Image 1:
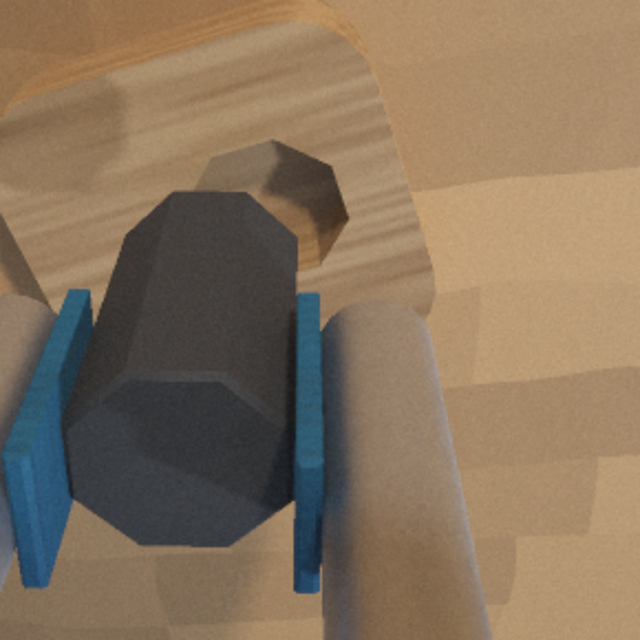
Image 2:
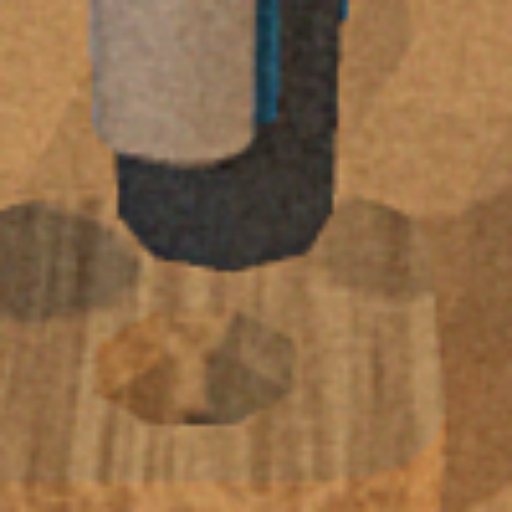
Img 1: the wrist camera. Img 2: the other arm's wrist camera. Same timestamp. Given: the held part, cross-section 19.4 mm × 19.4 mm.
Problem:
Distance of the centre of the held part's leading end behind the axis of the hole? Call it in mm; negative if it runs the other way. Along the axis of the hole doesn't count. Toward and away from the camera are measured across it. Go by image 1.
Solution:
-1.0
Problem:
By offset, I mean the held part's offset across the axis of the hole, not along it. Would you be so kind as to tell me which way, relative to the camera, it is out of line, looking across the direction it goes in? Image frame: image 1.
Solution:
Toward the camera
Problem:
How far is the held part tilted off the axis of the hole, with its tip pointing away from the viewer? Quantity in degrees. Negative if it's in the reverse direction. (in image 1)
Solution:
1
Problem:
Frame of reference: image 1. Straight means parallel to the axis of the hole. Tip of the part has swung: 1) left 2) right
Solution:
2
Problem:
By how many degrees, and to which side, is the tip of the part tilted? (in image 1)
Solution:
2° to the right
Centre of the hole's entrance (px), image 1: (267, 213)
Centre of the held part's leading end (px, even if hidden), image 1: (213, 263)
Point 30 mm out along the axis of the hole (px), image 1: (264, 365)
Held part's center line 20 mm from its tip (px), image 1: (194, 375)
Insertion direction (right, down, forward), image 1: [-0.01, -0.45, 0.89]
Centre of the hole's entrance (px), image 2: (195, 365)
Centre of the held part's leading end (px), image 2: (225, 219)
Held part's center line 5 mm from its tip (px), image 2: (226, 174)
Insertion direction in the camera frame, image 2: [0.01, 0.80, 0.60]
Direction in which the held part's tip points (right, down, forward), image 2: [-0.02, 0.81, 0.58]
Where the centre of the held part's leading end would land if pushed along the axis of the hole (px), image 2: (229, 334)
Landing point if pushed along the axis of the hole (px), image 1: (219, 204)
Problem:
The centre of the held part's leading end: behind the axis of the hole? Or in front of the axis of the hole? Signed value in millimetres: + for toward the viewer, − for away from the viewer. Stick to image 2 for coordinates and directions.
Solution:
-5.2
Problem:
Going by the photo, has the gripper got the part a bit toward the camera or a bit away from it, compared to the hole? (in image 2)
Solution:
A bit away from the camera, 5.2 mm.
